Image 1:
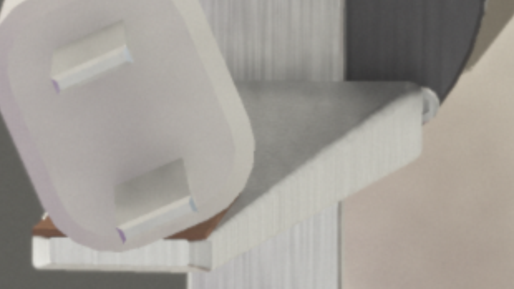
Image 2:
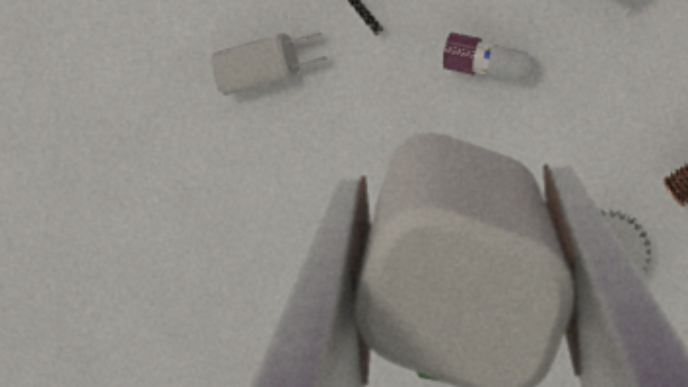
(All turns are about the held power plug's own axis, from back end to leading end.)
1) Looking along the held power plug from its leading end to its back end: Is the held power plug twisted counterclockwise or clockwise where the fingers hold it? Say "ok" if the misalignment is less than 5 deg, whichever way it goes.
Counterclockwise

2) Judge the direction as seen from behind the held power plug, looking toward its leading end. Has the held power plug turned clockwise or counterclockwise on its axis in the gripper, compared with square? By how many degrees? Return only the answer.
Clockwise, 23 deg

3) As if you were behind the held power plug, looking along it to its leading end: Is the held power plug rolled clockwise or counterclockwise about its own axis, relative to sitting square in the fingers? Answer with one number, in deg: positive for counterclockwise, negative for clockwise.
-23
